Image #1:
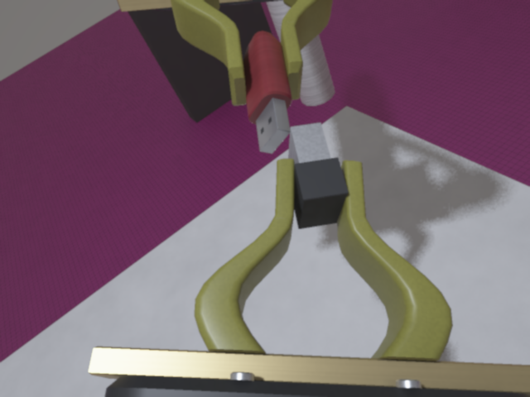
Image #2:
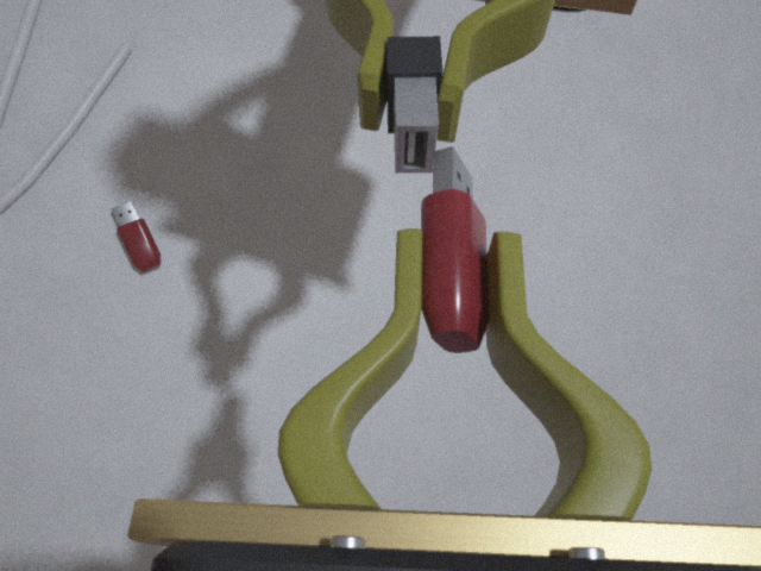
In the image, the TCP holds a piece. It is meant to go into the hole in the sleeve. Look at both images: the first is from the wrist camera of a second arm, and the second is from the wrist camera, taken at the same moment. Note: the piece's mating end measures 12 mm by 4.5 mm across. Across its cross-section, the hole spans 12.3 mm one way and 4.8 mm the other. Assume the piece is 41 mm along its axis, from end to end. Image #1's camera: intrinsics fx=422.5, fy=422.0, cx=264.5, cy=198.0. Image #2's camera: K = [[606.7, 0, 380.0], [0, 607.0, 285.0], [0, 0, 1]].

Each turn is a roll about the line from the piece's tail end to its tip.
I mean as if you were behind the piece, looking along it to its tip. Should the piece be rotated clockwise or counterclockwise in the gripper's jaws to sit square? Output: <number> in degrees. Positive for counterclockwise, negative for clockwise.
-27.1

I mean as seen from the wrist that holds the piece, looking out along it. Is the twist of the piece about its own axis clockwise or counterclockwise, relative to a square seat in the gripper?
Counterclockwise
